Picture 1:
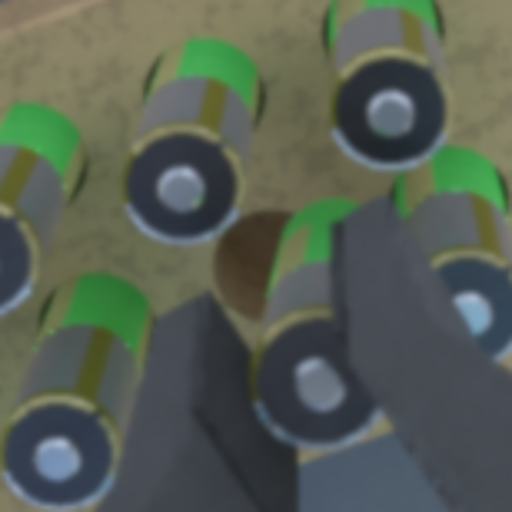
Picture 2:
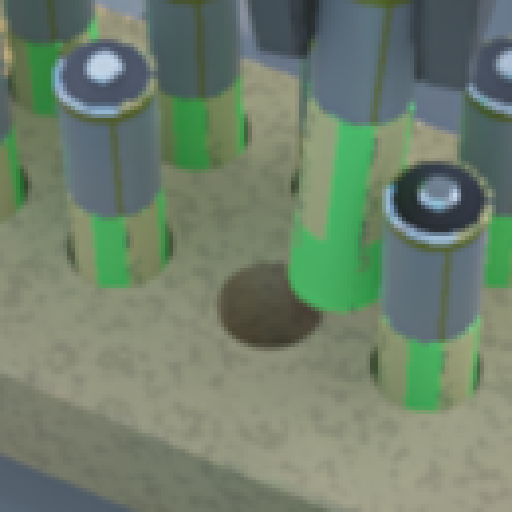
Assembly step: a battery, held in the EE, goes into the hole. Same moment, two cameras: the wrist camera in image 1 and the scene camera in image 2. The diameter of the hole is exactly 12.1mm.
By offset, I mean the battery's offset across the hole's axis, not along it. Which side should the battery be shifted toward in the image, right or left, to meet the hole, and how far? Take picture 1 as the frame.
Left, 6.1 mm
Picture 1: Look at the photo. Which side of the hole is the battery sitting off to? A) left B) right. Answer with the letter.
B
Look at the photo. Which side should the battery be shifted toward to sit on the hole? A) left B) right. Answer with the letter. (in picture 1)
A
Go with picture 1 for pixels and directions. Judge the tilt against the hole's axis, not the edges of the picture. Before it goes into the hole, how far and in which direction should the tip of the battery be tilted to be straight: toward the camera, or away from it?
7° toward the camera
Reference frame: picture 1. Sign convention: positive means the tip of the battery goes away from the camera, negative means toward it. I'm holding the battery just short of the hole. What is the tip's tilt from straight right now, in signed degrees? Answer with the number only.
7
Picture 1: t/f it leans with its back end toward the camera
true
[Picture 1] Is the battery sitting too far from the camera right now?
No
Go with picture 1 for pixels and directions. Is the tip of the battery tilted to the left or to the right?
The tip is tilted to the right.
